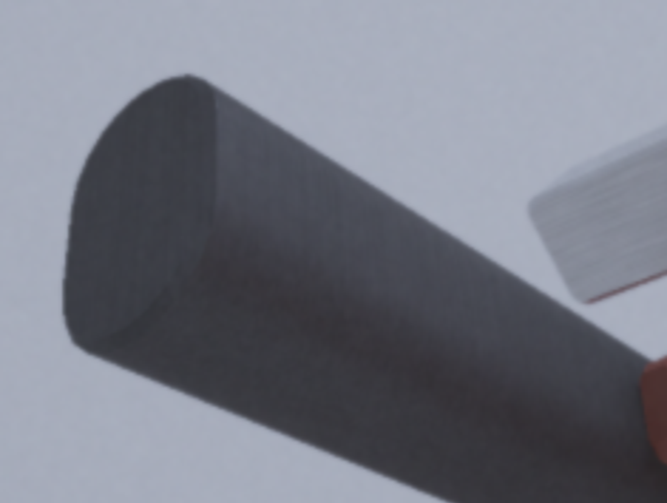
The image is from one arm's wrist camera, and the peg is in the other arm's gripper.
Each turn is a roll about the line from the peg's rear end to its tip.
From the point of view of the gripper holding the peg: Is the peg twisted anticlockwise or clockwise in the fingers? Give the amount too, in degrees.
6° clockwise
